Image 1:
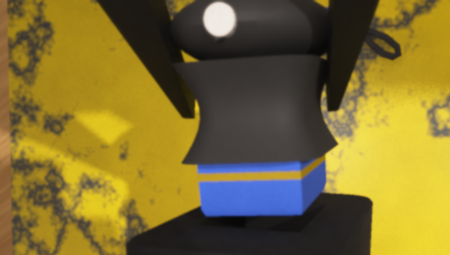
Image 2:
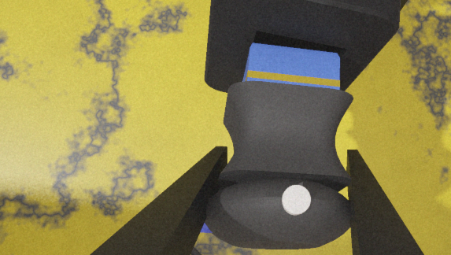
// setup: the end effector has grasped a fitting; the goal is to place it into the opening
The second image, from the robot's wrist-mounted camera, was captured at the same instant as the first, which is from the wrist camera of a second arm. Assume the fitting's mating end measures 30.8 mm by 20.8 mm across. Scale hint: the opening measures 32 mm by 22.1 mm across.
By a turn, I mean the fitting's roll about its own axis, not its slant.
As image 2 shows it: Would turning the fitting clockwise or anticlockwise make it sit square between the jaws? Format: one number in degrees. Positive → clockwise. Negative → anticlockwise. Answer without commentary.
-12
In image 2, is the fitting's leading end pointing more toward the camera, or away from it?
Away
